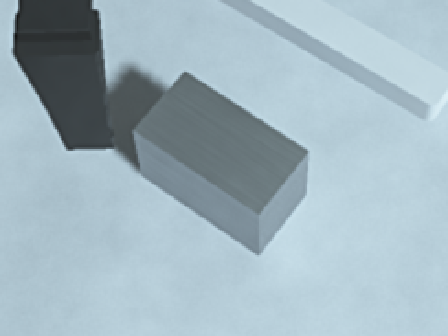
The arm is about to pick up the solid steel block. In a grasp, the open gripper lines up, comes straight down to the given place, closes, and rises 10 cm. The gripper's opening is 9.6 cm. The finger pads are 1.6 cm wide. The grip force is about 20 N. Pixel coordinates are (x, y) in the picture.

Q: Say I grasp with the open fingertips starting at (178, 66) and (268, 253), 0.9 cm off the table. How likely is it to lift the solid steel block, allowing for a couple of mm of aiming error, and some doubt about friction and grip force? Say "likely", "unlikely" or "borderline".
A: likely
